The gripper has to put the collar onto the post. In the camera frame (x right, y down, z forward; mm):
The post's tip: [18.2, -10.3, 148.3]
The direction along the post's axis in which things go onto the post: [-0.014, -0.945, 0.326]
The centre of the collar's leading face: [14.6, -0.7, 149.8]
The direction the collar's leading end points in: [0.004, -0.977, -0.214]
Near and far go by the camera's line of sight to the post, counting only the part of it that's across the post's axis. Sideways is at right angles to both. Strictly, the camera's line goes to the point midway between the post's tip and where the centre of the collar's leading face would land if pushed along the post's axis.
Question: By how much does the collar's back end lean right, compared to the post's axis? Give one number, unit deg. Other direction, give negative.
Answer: -5
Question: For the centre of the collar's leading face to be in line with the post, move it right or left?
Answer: Right
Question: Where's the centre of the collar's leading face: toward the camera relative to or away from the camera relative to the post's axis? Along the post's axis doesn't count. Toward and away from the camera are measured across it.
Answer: Away
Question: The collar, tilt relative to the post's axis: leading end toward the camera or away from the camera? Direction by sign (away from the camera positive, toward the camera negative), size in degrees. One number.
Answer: -31
